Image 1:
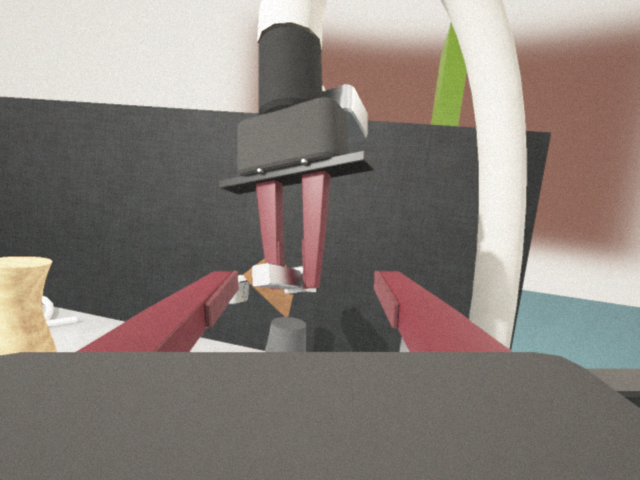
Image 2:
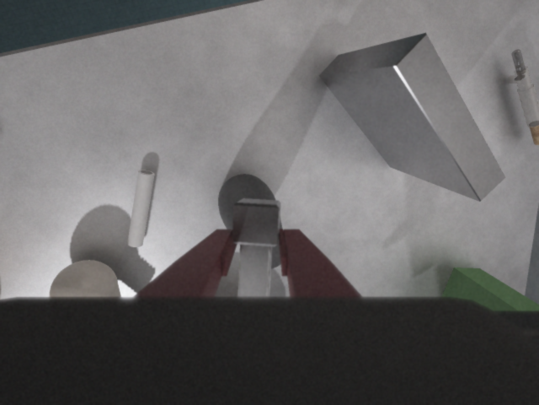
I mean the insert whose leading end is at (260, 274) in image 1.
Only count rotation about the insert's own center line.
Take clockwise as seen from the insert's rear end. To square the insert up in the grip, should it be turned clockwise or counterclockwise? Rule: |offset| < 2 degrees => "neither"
Counterclockwise
